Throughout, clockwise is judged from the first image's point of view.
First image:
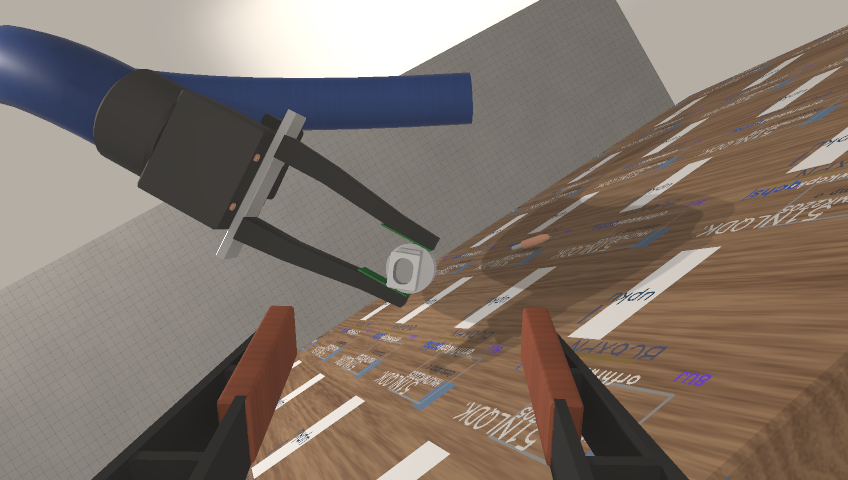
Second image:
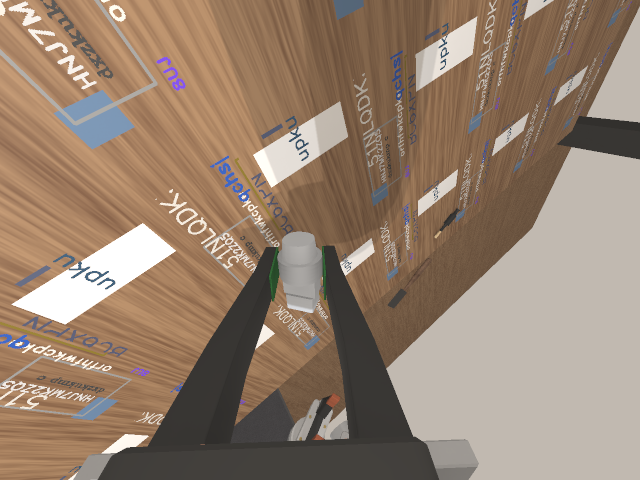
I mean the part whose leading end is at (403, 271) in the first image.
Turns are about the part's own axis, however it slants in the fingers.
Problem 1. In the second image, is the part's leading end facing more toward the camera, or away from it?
away

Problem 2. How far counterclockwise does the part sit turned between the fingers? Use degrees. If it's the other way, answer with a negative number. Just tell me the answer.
19
